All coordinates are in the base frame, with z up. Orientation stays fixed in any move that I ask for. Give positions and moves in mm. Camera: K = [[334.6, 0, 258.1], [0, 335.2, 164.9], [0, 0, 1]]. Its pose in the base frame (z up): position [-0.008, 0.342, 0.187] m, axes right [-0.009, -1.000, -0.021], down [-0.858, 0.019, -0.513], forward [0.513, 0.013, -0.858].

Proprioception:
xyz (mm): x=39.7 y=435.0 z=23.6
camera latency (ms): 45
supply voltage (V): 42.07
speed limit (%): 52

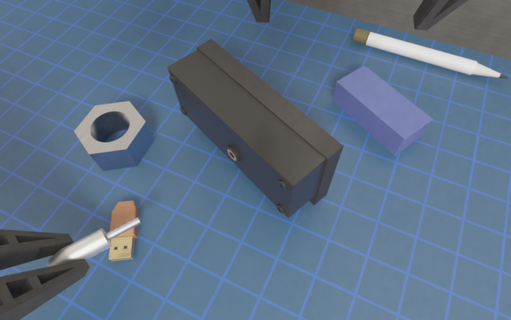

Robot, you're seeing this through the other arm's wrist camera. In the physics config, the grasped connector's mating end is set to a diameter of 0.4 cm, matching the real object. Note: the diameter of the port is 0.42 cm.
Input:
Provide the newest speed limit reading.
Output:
52%
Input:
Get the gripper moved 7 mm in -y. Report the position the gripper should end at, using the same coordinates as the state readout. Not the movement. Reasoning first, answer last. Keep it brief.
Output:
Now at x=39.7 y=435.0 z=23.6
Move by x=0.0 y=-7.0 z=0.0
x: 39.7 + 0.0 = 39.7
y: 435.0 - 7.0 = 428.0
z: 23.6 + 0.0 = 23.6
Answer: x=39.7 y=428.0 z=23.6
